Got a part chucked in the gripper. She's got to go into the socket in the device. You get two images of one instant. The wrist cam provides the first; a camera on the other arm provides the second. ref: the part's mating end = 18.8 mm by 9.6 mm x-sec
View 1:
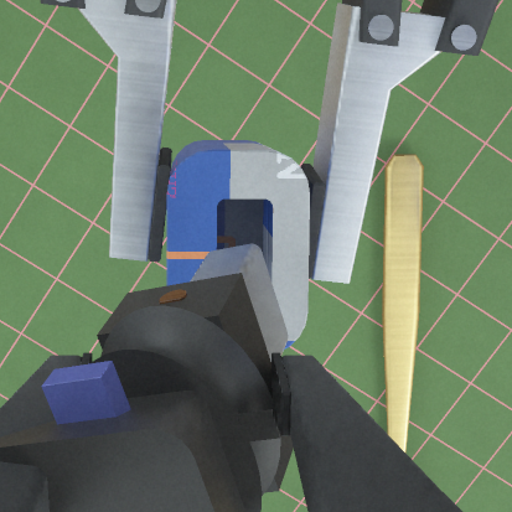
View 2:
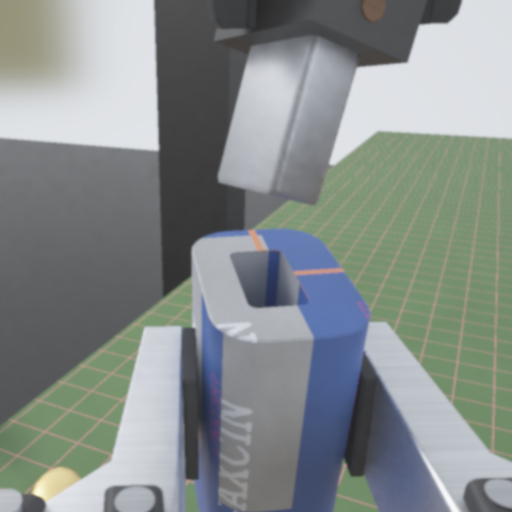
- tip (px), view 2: (264, 193)
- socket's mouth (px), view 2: (266, 276)
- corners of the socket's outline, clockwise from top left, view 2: (228, 252), (281, 249), (311, 304), (249, 308)
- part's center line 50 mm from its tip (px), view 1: (156, 477)
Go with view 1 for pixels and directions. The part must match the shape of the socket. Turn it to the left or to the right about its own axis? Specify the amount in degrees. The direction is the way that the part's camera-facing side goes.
right, 16°
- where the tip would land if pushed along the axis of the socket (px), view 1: (244, 282)
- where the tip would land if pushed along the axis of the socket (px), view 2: (259, 261)
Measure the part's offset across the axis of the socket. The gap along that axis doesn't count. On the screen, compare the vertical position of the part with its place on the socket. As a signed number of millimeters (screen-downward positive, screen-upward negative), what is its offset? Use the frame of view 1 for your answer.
+5 mm
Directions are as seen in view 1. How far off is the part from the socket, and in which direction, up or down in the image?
5 mm down
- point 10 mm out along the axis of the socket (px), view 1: (248, 260)
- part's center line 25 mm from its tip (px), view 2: (306, 37)
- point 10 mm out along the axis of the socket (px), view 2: (270, 222)
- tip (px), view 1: (248, 295)
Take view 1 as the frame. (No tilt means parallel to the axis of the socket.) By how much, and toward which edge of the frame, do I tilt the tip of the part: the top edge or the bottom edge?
18° toward the bottom edge
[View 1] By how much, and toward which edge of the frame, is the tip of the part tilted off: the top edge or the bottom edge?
18° toward the top edge
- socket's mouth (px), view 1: (244, 252)
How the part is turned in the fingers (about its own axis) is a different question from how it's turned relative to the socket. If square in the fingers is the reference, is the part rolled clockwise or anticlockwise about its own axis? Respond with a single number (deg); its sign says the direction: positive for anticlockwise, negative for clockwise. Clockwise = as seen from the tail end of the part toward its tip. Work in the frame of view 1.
19
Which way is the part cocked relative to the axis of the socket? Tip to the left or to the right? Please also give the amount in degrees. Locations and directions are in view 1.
right, 17°
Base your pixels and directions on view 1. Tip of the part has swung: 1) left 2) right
2
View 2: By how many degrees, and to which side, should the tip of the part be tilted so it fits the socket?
11° to the right
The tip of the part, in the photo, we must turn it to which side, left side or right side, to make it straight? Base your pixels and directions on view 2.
right
